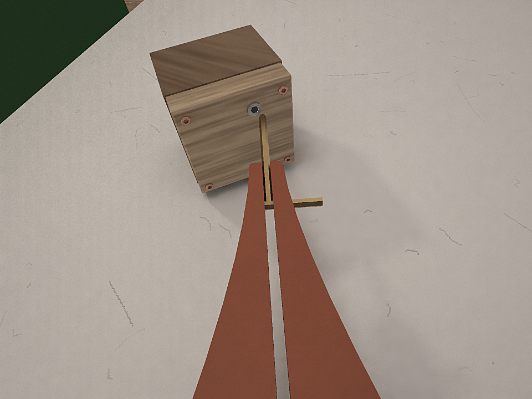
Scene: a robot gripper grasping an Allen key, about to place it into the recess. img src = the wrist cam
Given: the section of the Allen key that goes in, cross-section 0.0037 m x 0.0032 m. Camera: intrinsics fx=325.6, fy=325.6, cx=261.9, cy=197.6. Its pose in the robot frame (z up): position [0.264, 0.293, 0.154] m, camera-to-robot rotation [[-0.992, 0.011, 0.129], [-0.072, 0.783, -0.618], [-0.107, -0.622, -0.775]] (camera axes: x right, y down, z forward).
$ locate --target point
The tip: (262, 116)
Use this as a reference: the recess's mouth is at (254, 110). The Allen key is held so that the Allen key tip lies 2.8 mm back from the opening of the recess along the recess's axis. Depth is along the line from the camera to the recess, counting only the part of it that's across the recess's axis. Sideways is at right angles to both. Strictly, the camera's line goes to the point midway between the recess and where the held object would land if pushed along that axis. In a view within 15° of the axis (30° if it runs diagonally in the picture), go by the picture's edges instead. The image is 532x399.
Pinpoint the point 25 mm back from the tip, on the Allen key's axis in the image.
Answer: (264, 148)

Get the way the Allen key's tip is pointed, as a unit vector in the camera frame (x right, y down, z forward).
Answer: [-0.04, -0.75, 0.66]

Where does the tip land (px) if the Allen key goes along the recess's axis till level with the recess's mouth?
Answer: (260, 113)

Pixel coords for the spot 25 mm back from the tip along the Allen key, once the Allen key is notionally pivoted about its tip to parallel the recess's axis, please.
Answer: (281, 146)

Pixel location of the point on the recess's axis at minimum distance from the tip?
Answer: (256, 112)

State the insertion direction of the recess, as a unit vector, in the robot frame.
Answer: [0.42, -0.91, 0.00]

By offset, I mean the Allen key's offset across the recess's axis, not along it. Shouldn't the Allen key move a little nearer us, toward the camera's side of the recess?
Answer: Yes

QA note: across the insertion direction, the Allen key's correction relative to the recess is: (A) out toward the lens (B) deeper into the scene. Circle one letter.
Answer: A

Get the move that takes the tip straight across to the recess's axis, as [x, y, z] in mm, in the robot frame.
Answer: [2.5, 1.2, 3.3]

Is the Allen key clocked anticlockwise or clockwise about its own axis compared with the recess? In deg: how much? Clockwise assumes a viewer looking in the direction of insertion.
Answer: Hard to tell from this view: somewhere between 8.0 degrees clockwise and 32.0 degrees anticlockwise. I'd look again from closer, or from another side.

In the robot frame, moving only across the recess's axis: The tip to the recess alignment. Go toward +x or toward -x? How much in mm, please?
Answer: 2.5 mm +x

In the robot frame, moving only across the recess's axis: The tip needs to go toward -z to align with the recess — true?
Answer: No

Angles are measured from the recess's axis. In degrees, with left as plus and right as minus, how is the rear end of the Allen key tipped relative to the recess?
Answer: +16.0°

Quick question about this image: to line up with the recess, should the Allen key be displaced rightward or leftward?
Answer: It should be displaced leftward.

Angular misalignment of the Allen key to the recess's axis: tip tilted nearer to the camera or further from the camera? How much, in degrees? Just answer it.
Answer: 8.3 degrees further

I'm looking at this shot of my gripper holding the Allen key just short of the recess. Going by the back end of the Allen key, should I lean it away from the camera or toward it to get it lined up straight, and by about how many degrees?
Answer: Away from the camera, 8.3°
